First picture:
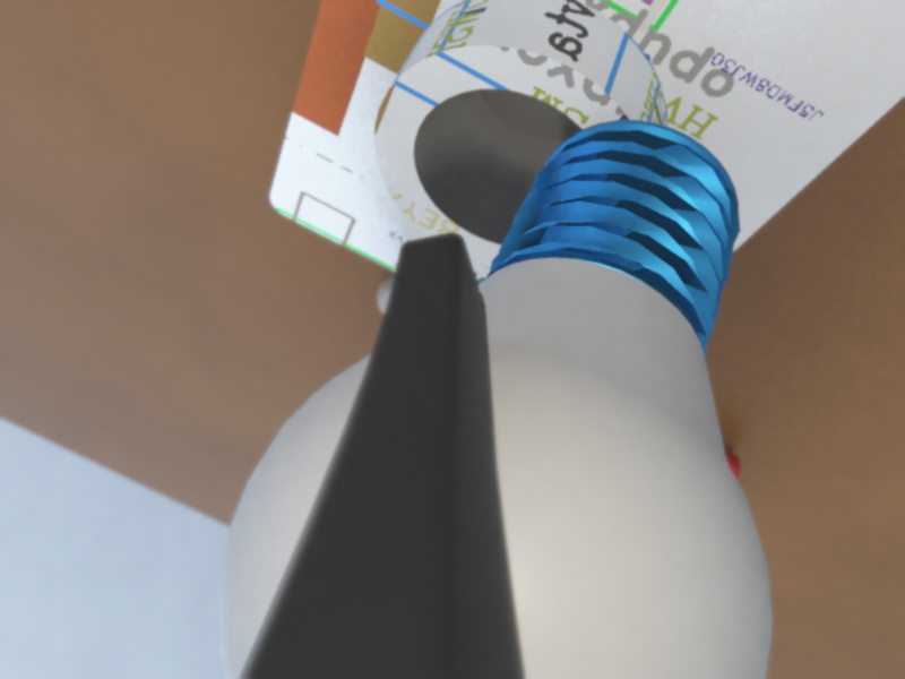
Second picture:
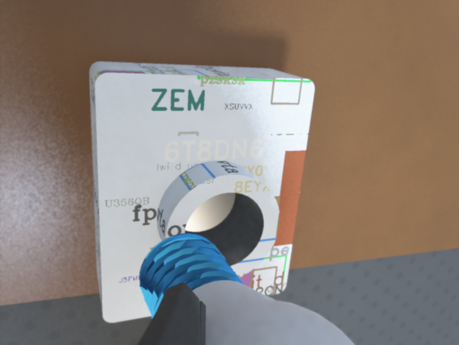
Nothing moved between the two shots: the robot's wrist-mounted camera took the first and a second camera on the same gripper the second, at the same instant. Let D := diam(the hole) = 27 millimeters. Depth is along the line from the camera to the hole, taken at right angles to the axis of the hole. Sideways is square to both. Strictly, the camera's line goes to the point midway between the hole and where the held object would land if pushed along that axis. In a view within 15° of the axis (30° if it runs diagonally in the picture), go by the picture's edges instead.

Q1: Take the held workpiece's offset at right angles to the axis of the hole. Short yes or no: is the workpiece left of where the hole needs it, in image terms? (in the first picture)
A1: No
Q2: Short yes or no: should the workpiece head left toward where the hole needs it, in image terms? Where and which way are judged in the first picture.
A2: Yes
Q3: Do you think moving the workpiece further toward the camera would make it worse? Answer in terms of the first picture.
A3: Yes
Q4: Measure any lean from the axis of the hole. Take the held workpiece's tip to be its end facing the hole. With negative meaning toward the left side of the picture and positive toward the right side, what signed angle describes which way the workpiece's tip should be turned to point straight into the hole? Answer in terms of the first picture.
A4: -4°
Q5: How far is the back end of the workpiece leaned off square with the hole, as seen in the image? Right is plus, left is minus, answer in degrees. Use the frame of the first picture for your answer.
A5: -4°
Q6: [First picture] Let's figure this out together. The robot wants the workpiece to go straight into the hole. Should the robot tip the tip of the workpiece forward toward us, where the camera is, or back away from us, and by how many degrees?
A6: Forward toward us, 2 degrees.
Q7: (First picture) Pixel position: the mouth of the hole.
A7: (507, 175)
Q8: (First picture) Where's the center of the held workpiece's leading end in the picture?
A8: (636, 203)
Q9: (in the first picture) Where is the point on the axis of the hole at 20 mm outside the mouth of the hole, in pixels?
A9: (462, 279)
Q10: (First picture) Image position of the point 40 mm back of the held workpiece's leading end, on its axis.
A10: (541, 454)
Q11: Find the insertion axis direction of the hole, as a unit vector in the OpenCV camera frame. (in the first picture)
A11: [0.31, -0.75, 0.58]
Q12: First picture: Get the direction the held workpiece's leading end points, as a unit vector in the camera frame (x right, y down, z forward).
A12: [0.37, -0.71, 0.60]
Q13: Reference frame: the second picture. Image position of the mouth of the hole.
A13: (225, 231)
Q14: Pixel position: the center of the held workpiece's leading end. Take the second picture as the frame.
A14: (179, 268)
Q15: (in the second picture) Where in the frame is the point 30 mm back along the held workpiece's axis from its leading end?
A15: (217, 335)
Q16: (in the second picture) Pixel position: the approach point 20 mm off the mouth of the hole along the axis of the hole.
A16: (250, 265)
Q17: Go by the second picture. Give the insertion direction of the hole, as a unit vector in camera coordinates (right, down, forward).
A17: [-0.35, -0.34, 0.87]
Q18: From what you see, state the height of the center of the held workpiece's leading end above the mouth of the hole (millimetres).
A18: 3.2 mm
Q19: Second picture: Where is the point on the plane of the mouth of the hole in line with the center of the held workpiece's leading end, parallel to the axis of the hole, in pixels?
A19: (176, 262)
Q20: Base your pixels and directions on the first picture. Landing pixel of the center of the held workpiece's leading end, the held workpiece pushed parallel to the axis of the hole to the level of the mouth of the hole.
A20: (640, 187)
